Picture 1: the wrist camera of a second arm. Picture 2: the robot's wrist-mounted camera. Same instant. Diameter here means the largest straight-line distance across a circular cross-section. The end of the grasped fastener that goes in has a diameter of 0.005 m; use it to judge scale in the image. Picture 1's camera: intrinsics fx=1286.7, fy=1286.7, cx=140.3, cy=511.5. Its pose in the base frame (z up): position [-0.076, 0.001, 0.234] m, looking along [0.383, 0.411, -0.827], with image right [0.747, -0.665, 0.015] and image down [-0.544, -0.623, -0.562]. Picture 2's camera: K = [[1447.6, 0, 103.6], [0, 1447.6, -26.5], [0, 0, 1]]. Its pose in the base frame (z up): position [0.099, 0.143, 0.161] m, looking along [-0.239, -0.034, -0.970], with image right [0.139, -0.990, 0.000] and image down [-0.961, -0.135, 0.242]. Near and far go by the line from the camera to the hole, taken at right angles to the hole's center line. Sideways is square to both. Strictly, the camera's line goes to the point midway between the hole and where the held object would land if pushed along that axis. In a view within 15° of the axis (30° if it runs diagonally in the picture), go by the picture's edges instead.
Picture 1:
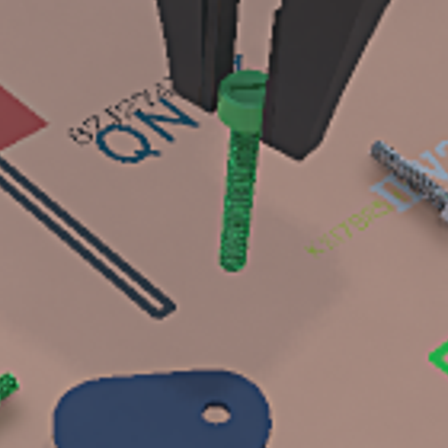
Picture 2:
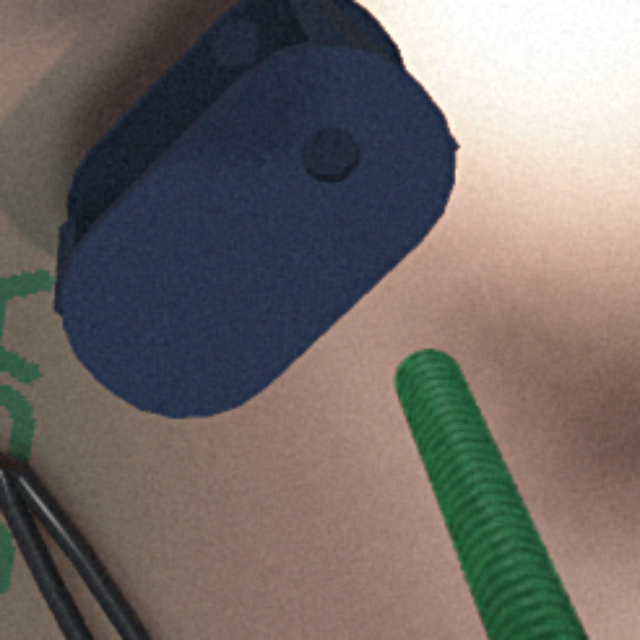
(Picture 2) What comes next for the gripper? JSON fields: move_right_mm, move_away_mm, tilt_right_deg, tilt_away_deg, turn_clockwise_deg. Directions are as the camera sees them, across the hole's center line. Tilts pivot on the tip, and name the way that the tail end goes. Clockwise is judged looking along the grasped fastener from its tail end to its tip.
{"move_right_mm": -0.1, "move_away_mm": -0.2, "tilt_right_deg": 0, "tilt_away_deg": 0, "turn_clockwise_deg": 0}
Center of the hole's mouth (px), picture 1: (216, 412)
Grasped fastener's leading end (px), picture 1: (232, 263)
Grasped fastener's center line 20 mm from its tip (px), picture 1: (241, 176)
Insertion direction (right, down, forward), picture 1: [-0.01, 0.56, 0.83]
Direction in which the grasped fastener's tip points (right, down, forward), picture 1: [-0.02, 0.56, 0.83]
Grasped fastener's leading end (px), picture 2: (427, 378)
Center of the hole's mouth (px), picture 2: (331, 155)
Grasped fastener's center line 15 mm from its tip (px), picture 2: (480, 505)
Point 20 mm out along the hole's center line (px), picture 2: (366, 239)
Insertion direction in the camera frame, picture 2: [0.00, -0.24, 0.97]
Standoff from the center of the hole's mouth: 43.0 mm
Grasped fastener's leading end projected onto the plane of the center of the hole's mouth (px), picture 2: (333, 156)
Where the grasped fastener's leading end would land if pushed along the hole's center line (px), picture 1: (216, 412)
